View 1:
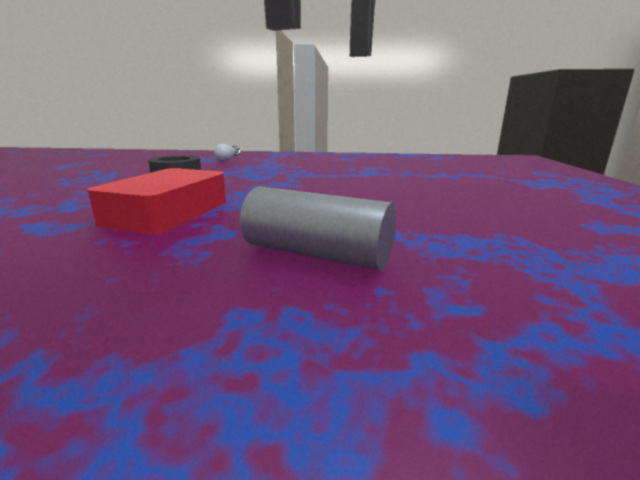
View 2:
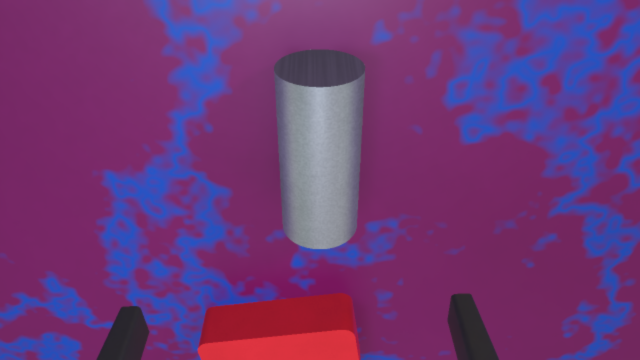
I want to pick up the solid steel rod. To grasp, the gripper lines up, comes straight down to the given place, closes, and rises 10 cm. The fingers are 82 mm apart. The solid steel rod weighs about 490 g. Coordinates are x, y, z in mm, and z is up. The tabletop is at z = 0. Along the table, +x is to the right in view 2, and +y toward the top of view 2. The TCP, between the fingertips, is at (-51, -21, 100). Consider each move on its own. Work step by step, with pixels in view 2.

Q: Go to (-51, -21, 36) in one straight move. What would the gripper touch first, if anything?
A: Path of the gripper's tip: (296, 314) to (300, 176)
Height above the table: 100 mm to 36 mm
Nothing is in the way.
Answer: Nothing

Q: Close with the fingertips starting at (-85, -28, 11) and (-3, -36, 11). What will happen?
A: Open fingertips: (219, 155) and (414, 170)
Their height above the table: 11 mm
Way in: clear.
The fingers overlap it by 22 mm from their tips.
Width at the pads: 33 mm
Once gripped, the pads press on it about 5° from head-on.
Weight: about 490 g
Center of mass: (319, 153), 8 mm horizontally from the middle of where it's gripped
The pads can hold that.
Answer: It's held firmly, and lifts cleanly.
